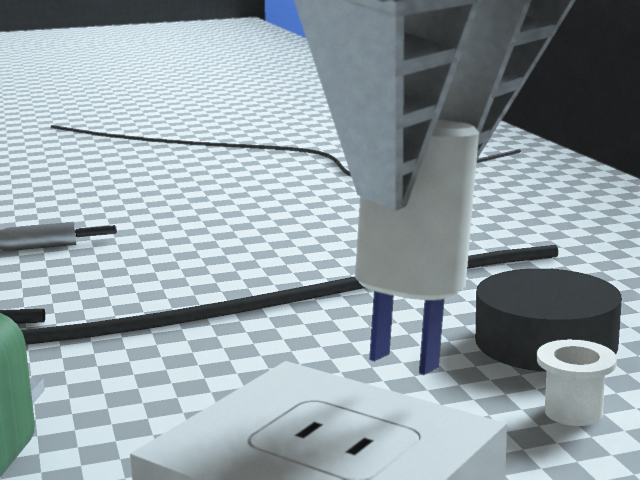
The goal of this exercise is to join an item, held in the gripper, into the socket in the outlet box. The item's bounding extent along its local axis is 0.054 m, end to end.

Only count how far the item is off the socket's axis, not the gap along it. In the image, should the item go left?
Yes
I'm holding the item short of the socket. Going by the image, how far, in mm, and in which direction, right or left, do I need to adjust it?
15.1 mm, left
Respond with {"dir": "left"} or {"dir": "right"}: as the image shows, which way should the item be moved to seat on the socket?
{"dir": "left"}
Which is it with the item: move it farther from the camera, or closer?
Move it closer to the camera, 19.5 mm.
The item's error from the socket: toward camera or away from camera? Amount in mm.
Away from camera, 19.5 mm.
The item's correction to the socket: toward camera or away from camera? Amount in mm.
Toward camera, 19.5 mm.
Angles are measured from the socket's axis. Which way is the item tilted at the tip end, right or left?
Left
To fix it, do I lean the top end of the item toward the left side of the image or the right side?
Left side
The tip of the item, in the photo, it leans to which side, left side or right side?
left
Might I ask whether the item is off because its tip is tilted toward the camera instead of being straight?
Yes
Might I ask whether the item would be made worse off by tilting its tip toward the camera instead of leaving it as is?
Yes
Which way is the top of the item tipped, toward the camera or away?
away
